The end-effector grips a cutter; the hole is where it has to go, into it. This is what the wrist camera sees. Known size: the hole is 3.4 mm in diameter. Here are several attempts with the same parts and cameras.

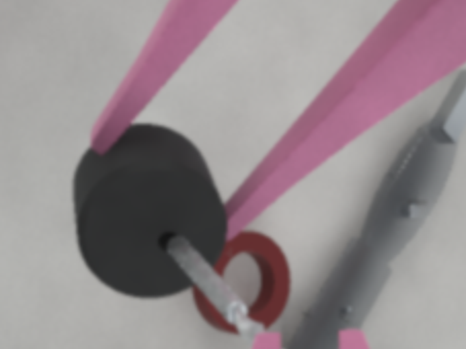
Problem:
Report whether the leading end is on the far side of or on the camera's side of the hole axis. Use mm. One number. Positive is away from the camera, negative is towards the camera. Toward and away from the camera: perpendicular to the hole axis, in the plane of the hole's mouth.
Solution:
-1
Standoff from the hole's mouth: 4 mm

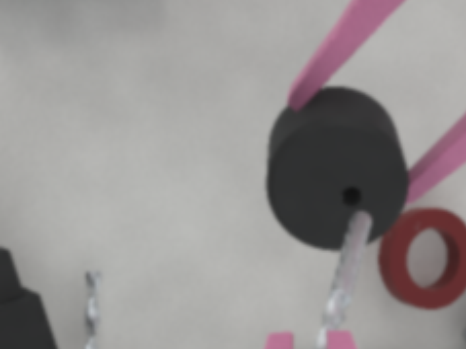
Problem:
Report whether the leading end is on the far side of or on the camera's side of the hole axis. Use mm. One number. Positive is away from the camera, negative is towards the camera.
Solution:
0
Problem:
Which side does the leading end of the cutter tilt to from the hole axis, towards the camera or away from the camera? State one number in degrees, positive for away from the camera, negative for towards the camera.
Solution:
-2.7
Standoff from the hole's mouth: 11 mm

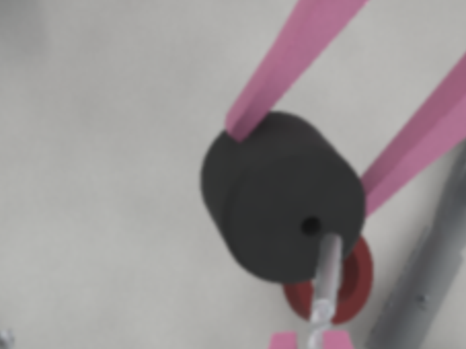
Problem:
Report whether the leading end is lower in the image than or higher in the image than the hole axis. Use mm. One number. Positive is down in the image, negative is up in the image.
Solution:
2
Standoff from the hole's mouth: 2 mm

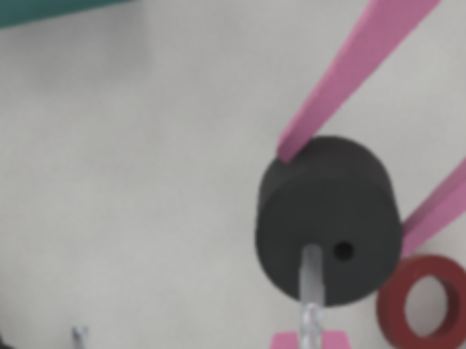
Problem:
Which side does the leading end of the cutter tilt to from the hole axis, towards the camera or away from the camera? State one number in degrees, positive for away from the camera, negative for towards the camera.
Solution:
2.3
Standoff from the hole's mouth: 0 mm
